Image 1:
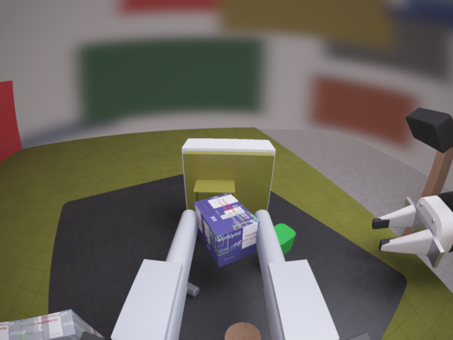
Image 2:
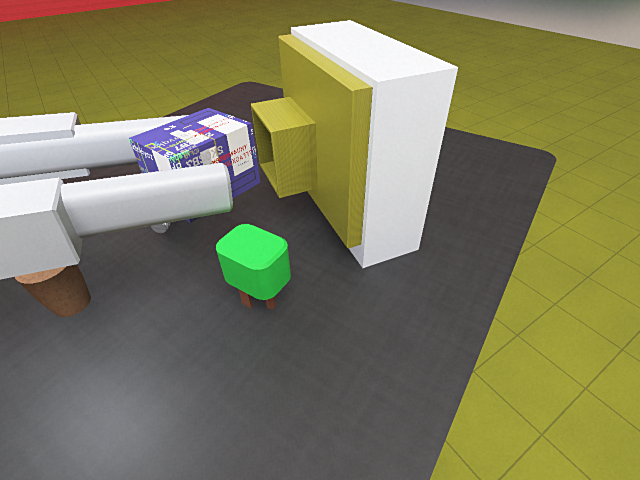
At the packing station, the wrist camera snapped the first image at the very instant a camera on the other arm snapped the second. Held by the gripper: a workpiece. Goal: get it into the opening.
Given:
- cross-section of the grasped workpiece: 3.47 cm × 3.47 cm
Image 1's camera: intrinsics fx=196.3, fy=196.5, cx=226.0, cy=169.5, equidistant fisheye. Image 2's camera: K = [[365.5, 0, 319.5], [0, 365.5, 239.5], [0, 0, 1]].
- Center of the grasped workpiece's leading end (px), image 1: (212, 213)
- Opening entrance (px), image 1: (214, 208)
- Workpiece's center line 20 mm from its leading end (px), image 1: (222, 225)
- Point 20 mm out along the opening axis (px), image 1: (213, 221)
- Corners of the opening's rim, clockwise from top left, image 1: (195, 192), (233, 193), (231, 223), (197, 222)
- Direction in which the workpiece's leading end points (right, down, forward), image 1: [-0.46, -0.36, 0.81]
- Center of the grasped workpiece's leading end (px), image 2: (234, 145)
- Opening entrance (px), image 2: (264, 150)
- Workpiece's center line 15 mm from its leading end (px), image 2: (213, 155)
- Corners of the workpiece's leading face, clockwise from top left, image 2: (208, 107), (251, 122), (260, 182), (221, 164)
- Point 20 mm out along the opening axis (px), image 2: (230, 158)
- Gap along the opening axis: 0.0164 m
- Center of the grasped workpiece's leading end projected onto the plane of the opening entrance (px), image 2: (263, 139)
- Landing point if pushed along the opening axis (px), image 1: (213, 203)
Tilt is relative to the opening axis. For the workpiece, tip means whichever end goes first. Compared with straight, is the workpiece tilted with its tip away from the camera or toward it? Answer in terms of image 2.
It's tilted with its tip away from the camera.
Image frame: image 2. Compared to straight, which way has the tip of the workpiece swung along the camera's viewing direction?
Away from the camera
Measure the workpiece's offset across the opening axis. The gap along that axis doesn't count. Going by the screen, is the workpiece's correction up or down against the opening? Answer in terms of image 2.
The correction is down on the screen.
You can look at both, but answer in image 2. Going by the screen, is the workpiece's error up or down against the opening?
The error is up on the screen.
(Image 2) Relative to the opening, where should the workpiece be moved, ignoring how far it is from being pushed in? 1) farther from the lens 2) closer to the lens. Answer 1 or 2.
1
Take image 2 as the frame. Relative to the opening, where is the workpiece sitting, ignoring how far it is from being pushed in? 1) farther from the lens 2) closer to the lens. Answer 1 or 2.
2
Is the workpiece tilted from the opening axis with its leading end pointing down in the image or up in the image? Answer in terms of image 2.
Up
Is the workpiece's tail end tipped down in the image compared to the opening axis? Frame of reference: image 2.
Yes
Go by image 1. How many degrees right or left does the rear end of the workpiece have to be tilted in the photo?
27° left.
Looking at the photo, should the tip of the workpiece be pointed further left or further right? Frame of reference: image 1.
It should be pointed further right.
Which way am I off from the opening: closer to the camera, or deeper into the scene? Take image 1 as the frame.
Closer to the camera.
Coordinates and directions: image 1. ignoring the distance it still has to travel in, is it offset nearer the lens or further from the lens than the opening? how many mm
nearer the lens, 6.8 mm
